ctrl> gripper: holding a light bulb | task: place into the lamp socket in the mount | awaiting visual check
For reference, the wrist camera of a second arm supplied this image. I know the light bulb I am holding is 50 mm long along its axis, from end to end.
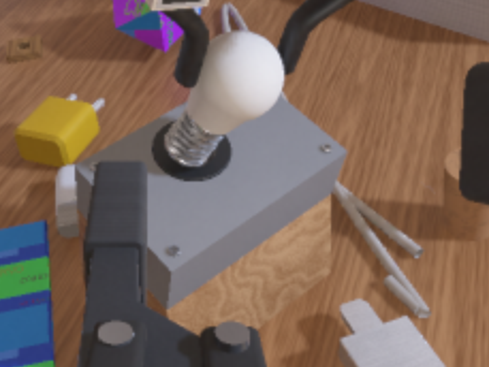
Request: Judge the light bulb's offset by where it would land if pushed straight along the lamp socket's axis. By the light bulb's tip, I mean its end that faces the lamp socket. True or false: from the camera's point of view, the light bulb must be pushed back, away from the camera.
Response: True
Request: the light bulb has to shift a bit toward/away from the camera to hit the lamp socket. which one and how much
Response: away, 5 mm
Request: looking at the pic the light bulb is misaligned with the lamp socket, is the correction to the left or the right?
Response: to the right
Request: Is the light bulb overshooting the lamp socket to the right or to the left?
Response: left
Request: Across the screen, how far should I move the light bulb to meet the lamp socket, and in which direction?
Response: 3 mm to the right
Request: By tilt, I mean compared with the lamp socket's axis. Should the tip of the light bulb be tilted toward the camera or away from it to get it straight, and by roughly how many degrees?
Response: Away from the camera, 14°
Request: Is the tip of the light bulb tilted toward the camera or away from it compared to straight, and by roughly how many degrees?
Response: Toward the camera, 14°
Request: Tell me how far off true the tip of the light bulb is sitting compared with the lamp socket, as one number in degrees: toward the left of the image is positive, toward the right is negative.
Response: 25°
